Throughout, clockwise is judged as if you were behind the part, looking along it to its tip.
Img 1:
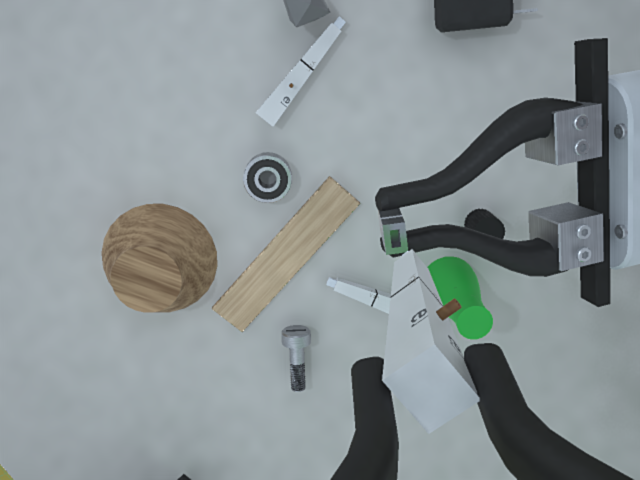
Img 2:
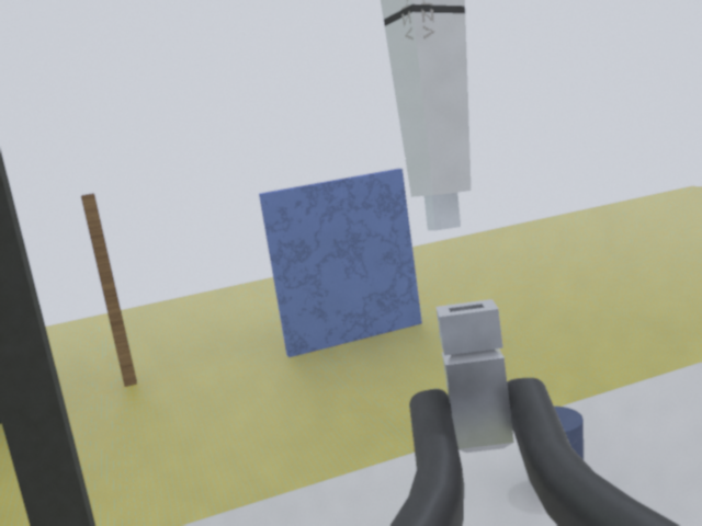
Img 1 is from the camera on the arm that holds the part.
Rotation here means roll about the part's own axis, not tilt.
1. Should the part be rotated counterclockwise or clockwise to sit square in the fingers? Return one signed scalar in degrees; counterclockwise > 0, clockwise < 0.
-31
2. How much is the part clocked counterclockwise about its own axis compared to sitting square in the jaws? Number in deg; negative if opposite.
31
